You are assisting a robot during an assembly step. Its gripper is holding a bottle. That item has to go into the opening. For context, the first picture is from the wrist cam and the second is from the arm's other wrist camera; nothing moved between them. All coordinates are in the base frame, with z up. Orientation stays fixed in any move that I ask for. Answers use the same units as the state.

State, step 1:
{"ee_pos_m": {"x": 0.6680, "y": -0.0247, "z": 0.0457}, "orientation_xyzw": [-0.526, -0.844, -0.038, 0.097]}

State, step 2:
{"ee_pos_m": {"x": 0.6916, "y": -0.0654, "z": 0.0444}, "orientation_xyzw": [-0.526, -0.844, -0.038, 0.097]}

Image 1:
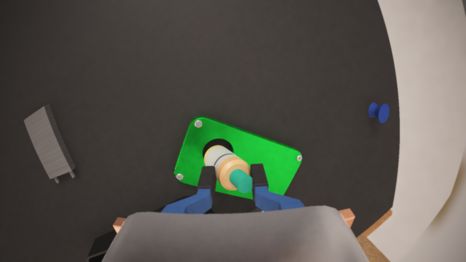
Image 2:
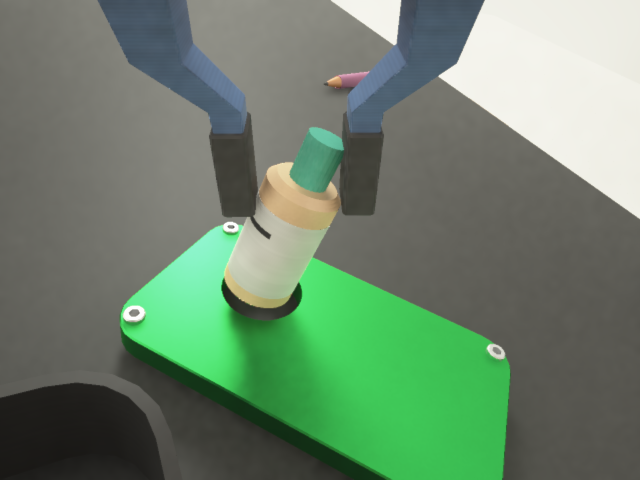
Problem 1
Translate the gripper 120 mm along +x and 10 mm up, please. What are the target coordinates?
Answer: {"x": 0.8116, "y": -0.0654, "z": 0.0544}
